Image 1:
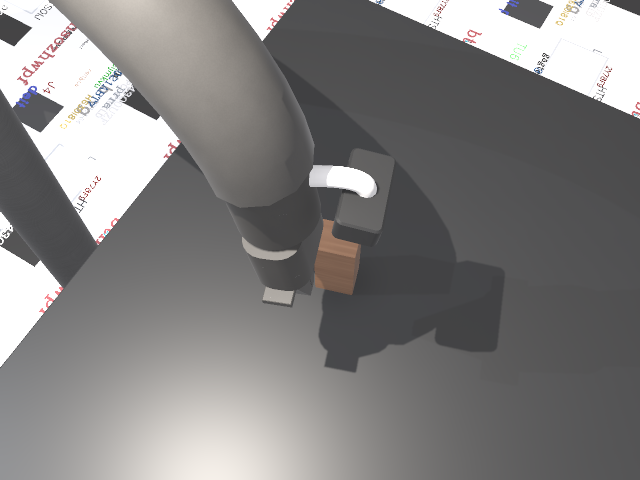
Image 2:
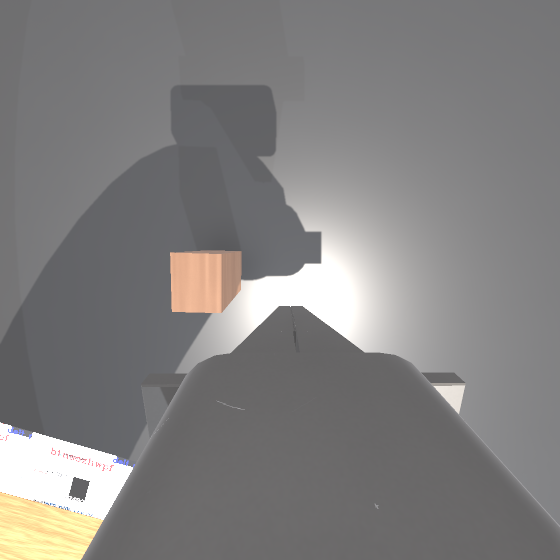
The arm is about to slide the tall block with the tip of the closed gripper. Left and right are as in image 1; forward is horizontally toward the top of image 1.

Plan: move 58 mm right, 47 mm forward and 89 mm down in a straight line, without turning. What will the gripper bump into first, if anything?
The tall block
